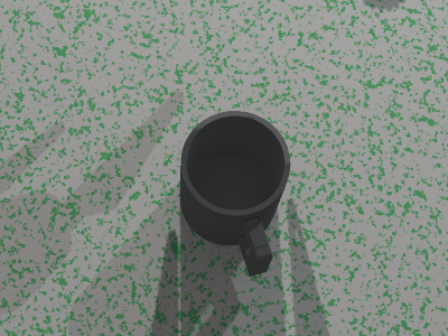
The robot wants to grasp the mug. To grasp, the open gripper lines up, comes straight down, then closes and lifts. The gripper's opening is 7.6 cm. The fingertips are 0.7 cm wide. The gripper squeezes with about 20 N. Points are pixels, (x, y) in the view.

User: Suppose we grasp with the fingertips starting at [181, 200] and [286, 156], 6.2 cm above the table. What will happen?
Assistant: It's held firmly, and lifts cleanly.
